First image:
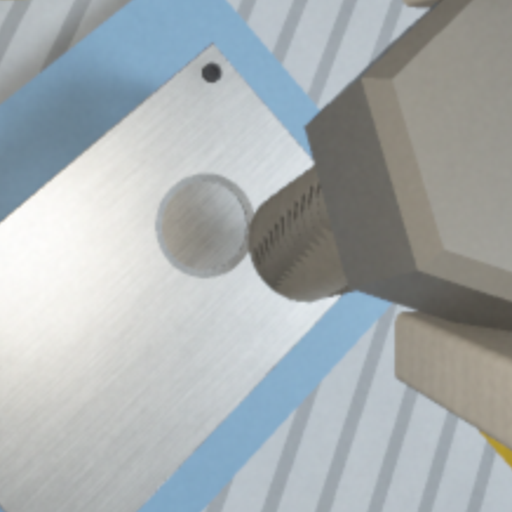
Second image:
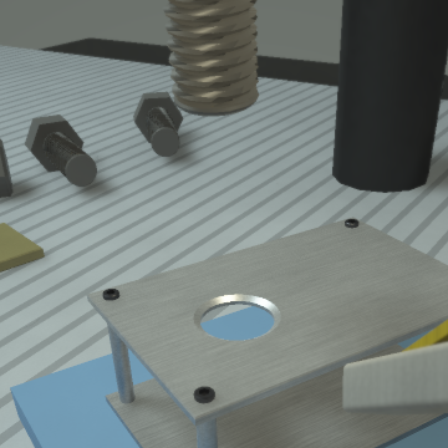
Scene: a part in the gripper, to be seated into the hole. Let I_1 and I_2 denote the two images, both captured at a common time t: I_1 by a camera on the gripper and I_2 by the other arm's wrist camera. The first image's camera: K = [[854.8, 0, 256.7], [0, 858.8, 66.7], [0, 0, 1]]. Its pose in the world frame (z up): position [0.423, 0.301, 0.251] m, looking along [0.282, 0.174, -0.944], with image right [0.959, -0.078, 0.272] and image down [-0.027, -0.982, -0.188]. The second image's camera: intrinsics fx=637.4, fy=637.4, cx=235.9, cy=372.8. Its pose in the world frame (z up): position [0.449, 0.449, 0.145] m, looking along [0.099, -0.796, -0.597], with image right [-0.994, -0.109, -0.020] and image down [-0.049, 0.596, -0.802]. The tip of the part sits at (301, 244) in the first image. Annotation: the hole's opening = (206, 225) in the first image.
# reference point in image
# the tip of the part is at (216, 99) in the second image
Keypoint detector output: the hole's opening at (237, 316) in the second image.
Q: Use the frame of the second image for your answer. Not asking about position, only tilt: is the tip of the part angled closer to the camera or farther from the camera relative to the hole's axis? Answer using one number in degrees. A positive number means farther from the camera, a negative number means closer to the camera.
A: 8

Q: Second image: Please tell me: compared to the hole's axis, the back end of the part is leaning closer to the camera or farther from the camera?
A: closer

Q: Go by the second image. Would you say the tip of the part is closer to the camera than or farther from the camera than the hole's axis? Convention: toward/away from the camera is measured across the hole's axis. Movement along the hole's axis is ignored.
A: farther

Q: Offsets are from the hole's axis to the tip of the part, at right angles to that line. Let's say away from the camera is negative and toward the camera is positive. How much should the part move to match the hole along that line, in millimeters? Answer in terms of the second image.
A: +5 mm
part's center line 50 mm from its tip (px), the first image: (431, 185)
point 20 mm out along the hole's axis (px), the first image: (226, 223)
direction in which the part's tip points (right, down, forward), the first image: [-0.26, 0.33, 0.91]
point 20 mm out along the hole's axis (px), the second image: (235, 249)
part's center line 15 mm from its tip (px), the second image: (211, 28)
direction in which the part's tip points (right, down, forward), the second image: [0.04, 0.71, 0.70]
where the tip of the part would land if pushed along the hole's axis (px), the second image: (223, 307)
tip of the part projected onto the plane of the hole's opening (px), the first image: (225, 242)

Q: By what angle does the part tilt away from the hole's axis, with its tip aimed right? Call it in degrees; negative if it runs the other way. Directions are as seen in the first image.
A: 0
